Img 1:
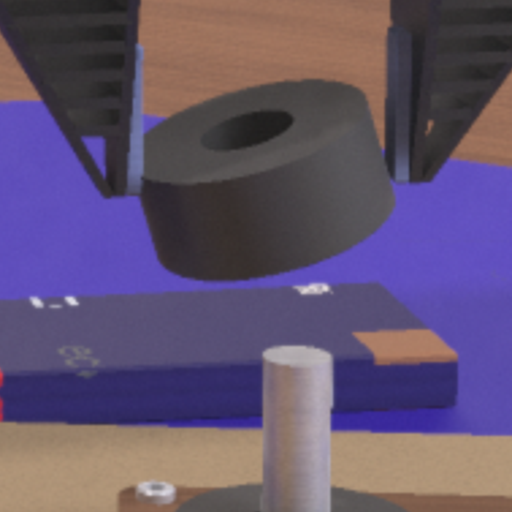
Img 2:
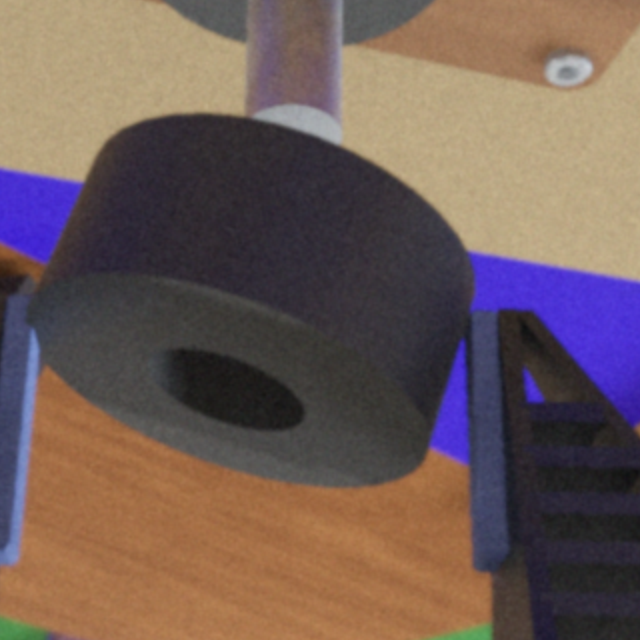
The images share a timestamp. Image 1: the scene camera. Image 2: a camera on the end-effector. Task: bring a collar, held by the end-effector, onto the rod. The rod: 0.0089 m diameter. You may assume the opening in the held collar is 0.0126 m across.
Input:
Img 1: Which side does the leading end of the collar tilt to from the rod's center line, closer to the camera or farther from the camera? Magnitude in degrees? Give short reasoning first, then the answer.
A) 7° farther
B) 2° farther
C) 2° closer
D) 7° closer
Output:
If it were straight, the collar would be seen about 75° from end-on
It's seen about 68° from end-on
Its back end leans 75 - 68 = 7° closer to the camera, so its leading end points farther from the camera
=> A
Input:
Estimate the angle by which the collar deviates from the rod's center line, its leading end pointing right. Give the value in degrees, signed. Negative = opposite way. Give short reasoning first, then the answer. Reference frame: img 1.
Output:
Leading end at (275, 227)
10 mm back along its center line: (255, 159)
If it were straight, that would be at (276, 154)
The difference has a component of 20.5 px left
At about 7.72 px/mm, that's 20.5 / 7.72 = 2.7 mm
Its back end leans asin(2.7 / 10) = 16° that way, so its leading end points right
=> +16
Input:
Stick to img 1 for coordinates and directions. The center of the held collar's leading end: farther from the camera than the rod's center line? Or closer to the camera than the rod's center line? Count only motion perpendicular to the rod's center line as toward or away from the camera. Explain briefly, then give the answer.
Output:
Img 1: leading end at (275, 227), rod at (296, 355)
Img 2: leading end at (283, 238), rod at (292, 135)
Let g be the gap along the axis, d the offset away from img 1's camera, and s the offset to the right in img 1
s ≈ -2.8 mm
In img 1 it looks 16.7 mm out along the axis: 0.95 g + 0.3 d = 16.7
In img 2 it looks 8.2 mm out along the axis: 0.8 g - 0.57 d + 0.18 s = 8.2
Solving: g = 15.5 mm, d = 6.5 mm
=> Farther
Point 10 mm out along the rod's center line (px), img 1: (297, 282)
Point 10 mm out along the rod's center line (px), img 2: (291, 229)
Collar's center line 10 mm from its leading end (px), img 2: (243, 344)
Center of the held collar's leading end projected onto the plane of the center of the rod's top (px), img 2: (286, 85)
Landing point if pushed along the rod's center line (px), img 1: (275, 340)
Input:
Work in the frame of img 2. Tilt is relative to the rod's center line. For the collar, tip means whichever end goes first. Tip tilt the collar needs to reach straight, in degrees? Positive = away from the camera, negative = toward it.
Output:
+2°
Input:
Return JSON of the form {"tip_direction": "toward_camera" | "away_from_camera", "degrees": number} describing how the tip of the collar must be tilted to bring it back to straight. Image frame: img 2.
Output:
{"tip_direction": "away_from_camera", "degrees": 2}
